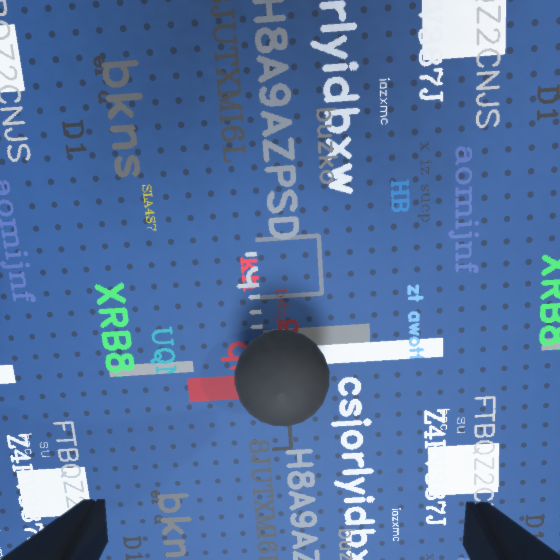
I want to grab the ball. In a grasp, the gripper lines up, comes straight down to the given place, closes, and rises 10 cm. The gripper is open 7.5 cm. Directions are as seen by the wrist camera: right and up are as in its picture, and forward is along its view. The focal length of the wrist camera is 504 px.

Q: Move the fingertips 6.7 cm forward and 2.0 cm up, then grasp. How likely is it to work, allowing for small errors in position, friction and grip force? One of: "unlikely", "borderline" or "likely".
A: unlikely

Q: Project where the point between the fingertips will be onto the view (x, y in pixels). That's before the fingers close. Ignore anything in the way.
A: (284, 370)

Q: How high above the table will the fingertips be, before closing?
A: 3.2 cm

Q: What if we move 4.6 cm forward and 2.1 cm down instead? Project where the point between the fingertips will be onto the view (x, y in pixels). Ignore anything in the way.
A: (283, 516)

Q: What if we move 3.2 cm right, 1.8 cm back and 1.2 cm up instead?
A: (467, 503)

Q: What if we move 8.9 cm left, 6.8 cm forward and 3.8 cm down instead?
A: (24, 536)

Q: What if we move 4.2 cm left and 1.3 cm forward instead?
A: (105, 494)

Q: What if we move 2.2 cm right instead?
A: (387, 520)

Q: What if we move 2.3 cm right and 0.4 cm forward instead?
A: (390, 512)

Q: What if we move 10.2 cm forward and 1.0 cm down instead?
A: (282, 427)
